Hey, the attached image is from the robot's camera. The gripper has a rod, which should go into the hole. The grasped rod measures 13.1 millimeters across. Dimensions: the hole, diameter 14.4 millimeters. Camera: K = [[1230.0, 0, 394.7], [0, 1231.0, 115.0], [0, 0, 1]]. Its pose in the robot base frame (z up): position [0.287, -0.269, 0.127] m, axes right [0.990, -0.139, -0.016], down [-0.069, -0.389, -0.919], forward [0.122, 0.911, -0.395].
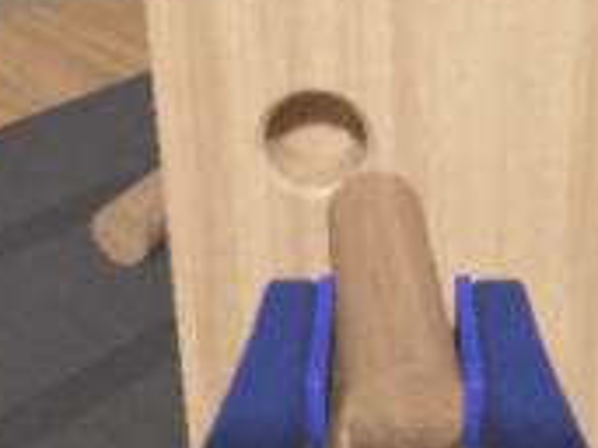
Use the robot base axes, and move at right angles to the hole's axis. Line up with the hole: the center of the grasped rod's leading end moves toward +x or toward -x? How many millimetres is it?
-x, 8.1 mm
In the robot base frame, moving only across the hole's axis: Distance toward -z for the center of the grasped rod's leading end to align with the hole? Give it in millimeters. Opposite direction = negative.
-7.5
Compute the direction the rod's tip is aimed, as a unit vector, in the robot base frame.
[0.05, 1.00, 0.00]
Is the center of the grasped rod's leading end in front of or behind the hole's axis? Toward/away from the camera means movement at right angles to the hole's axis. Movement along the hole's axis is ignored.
Behind
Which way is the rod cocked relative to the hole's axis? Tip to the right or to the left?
Left
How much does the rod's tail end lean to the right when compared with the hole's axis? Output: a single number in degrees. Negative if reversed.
5
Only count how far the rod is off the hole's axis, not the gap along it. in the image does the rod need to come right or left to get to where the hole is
left
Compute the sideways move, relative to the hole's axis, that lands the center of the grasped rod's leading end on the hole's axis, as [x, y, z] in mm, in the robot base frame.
[-8.1, 1.1, 7.5]
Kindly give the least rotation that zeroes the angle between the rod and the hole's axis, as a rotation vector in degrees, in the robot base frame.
[0, 0, -5]
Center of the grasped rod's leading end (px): (374, 213)
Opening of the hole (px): (315, 145)
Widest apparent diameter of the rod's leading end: 96 px
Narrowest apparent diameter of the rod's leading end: 84 px
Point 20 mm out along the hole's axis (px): (305, 213)
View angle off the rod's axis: 28°
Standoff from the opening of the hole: 6.1 mm
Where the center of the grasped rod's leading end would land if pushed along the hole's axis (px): (375, 193)
